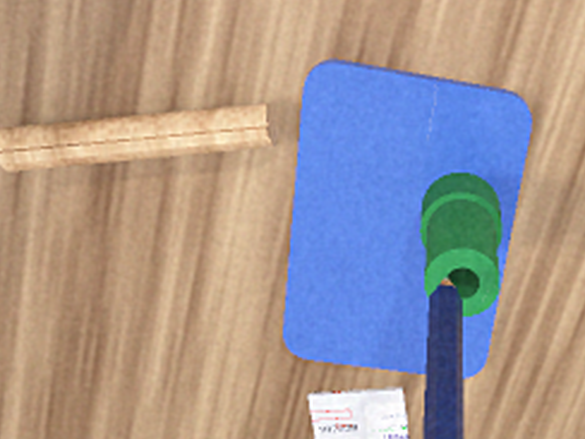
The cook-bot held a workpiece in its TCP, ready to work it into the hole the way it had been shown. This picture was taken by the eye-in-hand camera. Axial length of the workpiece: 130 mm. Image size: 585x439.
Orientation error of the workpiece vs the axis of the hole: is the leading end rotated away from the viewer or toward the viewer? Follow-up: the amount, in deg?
0°

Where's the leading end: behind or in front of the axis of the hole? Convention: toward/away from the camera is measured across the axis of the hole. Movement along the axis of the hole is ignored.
in front

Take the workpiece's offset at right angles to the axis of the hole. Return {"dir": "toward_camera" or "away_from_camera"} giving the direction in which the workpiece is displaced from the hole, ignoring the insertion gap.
{"dir": "toward_camera"}

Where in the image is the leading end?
(446, 278)

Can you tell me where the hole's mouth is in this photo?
(462, 283)

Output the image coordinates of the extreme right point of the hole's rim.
(479, 283)

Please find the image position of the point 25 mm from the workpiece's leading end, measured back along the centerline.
(445, 323)

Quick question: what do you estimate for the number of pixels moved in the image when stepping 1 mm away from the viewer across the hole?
3.4

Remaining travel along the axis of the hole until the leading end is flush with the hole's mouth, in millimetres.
2 mm

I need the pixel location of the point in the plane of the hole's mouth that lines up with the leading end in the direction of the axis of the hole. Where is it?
(446, 276)

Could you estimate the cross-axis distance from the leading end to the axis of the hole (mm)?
5
